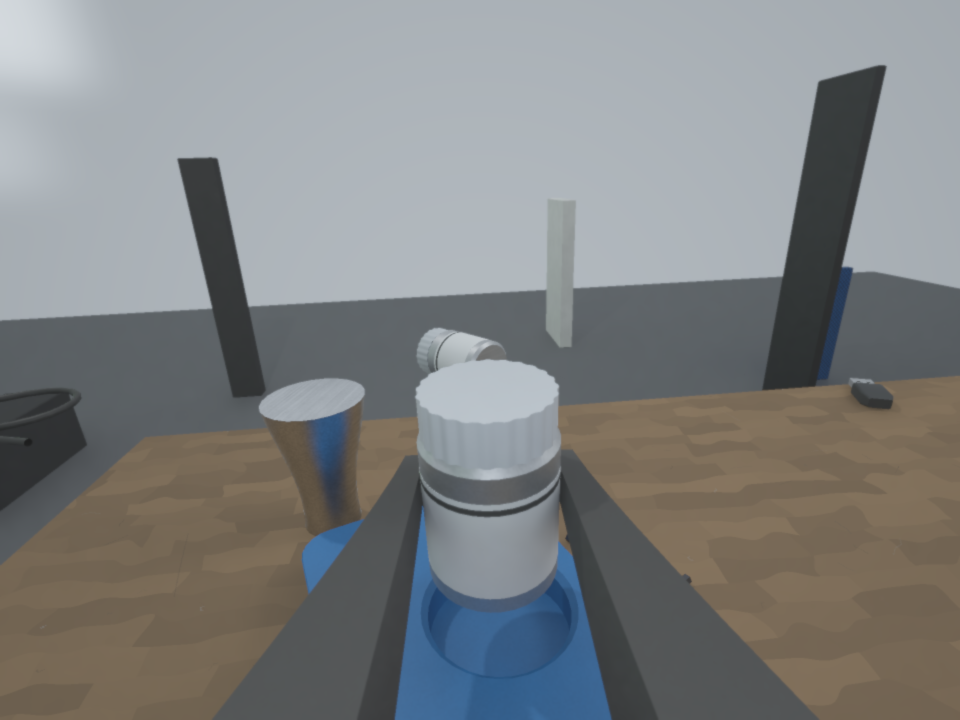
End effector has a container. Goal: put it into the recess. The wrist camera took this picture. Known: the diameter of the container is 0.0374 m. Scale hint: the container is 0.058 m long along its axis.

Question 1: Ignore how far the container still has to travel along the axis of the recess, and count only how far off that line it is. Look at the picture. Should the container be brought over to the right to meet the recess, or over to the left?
right
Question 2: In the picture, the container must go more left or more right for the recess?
More right
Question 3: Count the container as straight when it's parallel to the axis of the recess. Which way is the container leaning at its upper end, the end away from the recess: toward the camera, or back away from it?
Toward the camera
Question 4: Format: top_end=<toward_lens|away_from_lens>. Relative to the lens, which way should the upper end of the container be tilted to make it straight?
top_end=away_from_lens
